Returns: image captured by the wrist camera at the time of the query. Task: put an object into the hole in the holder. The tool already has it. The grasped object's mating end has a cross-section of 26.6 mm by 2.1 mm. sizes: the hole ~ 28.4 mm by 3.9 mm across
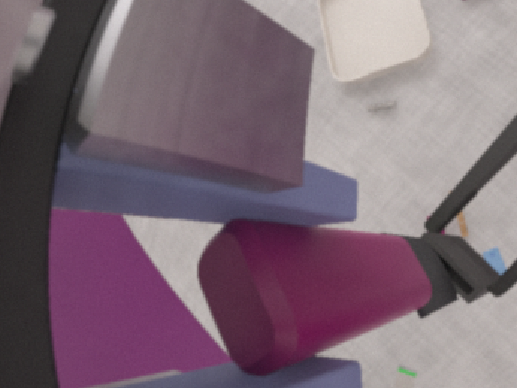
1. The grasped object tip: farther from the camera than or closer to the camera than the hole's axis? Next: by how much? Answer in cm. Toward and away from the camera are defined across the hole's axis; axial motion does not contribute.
0.0 cm

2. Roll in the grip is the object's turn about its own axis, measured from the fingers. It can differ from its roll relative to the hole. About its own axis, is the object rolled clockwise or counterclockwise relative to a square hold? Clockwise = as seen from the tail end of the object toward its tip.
counterclockwise

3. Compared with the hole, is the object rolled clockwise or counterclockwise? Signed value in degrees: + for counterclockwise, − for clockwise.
-16

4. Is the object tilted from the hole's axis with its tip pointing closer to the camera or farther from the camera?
farther

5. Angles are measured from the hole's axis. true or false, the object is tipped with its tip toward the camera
false

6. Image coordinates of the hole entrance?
[446, 267]

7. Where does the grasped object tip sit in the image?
[444, 269]

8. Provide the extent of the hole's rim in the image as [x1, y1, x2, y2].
[419, 239, 474, 296]

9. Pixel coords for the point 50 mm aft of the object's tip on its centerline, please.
[395, 276]

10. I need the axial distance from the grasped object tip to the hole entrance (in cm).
0.2 cm

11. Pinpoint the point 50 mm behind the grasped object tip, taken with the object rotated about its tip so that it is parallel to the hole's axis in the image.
[385, 278]

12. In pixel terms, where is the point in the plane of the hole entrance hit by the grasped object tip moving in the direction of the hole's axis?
[445, 268]

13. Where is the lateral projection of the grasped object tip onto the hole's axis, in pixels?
[444, 267]
